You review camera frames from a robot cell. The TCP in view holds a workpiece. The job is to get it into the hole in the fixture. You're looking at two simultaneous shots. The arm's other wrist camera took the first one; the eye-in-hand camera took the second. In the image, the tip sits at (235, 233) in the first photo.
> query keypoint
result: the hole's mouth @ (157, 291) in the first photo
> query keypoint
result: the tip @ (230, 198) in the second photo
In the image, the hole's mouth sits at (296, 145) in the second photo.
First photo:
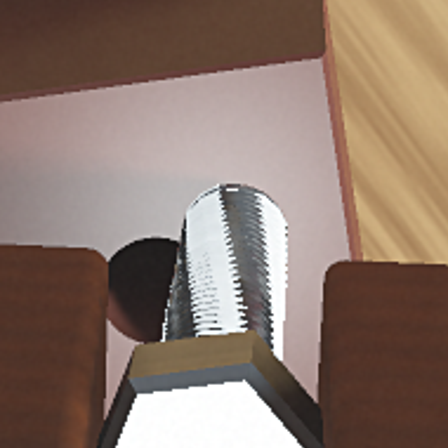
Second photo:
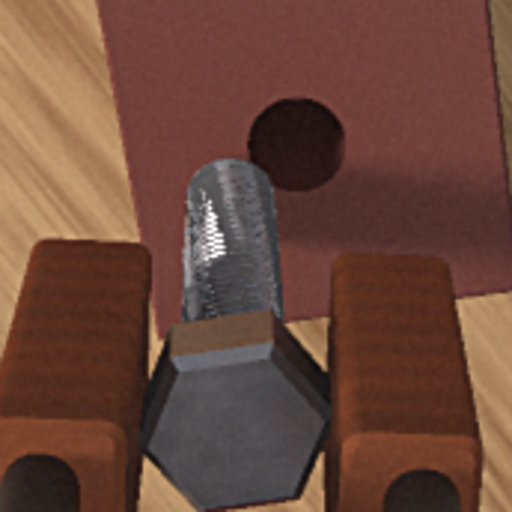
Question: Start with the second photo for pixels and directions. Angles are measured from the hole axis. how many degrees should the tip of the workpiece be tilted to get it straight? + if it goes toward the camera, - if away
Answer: -2°
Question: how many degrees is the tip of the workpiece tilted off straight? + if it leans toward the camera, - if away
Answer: +2°
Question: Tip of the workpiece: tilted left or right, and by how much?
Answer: Left by 2°
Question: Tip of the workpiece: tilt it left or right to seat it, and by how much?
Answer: Right by 2°
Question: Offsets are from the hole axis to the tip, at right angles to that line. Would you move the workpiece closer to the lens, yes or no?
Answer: Yes
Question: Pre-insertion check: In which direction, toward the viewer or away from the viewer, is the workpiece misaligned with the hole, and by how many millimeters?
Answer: Away from the viewer, 3.7 mm
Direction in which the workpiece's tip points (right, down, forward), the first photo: [-0.02, -0.37, 0.93]
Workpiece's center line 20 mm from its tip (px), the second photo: (233, 321)
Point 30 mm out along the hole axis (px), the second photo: (300, 317)
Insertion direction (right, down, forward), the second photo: [-0.04, -0.41, 0.91]
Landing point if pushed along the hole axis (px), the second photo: (230, 196)
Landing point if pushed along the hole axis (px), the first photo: (235, 231)
